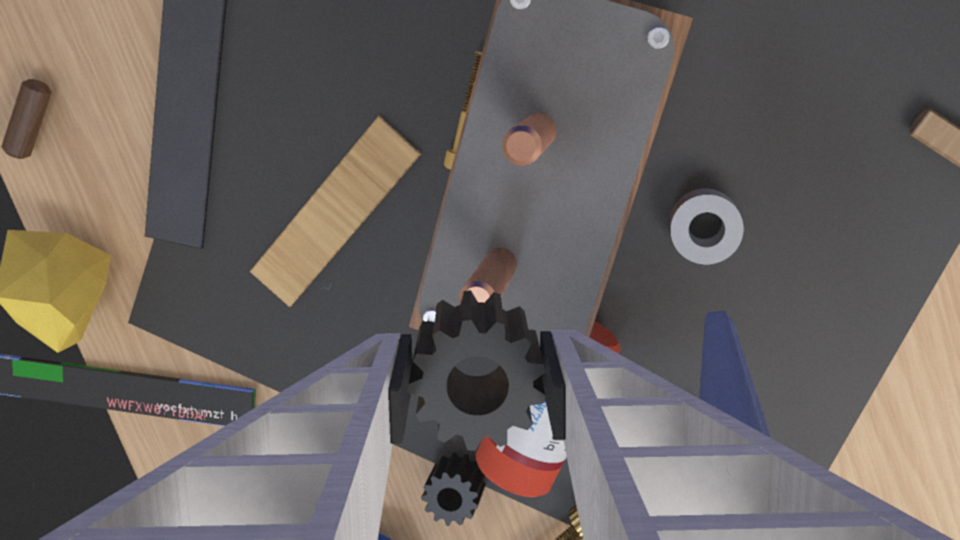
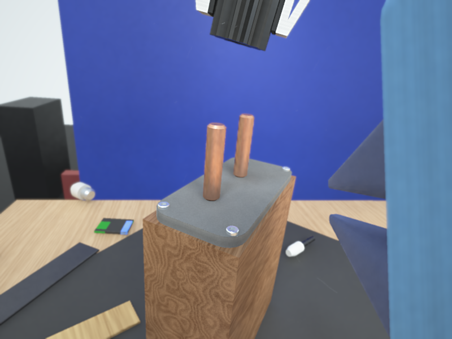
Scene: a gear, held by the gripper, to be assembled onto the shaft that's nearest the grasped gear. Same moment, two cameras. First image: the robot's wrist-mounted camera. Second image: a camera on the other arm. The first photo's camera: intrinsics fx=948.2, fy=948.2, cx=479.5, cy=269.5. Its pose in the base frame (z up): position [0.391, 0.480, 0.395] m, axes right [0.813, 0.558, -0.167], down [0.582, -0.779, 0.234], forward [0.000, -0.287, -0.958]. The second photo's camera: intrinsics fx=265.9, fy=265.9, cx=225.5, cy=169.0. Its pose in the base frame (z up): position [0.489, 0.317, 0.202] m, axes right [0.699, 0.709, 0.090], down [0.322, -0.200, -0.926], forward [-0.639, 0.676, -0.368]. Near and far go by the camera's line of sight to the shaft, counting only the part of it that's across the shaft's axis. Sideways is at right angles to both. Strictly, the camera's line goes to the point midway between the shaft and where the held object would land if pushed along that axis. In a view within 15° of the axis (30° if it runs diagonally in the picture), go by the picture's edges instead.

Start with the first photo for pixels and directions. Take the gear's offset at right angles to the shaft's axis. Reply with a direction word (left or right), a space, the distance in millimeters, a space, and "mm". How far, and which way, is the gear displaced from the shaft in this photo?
right 6 mm

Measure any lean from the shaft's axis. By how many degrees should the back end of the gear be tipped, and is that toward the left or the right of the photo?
8.8°, toward the left.

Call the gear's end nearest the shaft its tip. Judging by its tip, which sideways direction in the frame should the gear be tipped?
Right

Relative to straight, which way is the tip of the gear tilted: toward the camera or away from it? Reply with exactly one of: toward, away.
away

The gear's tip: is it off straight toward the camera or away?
Away, by 5.3°.
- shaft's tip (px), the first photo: (476, 300)
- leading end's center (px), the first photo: (476, 349)
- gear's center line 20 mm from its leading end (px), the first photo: (477, 383)
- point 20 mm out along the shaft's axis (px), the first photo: (461, 324)
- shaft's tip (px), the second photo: (216, 124)
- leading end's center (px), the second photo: (237, 42)
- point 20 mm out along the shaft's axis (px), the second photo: (220, 81)
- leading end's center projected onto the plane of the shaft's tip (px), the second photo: (229, 125)
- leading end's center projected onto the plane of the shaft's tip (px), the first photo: (502, 302)

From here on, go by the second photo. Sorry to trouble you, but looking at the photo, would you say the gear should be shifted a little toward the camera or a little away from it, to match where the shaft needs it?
away

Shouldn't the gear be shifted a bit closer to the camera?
No
